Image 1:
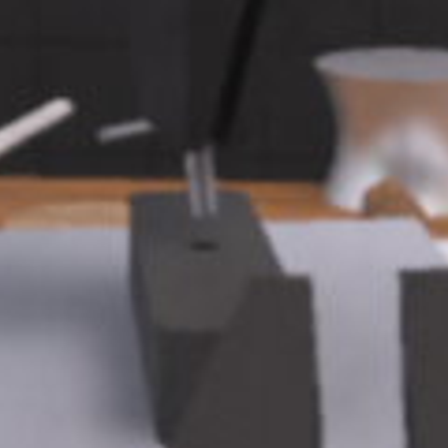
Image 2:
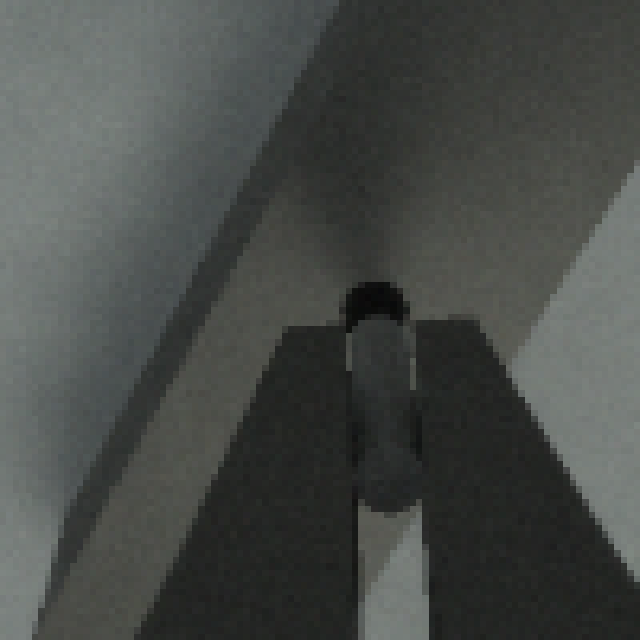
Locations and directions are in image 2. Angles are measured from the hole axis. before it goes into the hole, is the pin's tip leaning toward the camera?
no

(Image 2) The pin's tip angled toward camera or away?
away

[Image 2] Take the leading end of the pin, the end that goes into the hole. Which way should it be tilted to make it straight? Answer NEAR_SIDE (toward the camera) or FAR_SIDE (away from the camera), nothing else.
NEAR_SIDE
